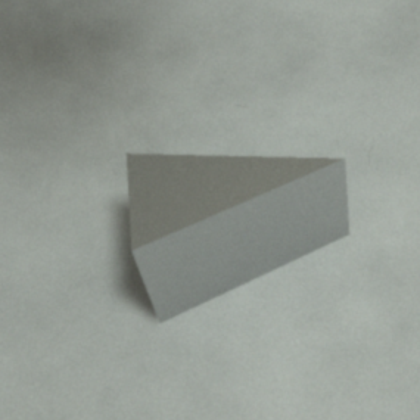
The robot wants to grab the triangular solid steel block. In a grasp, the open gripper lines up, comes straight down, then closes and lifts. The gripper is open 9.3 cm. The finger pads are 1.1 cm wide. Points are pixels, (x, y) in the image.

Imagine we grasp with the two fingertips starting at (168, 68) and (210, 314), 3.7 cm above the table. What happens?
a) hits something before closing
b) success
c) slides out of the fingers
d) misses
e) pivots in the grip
d
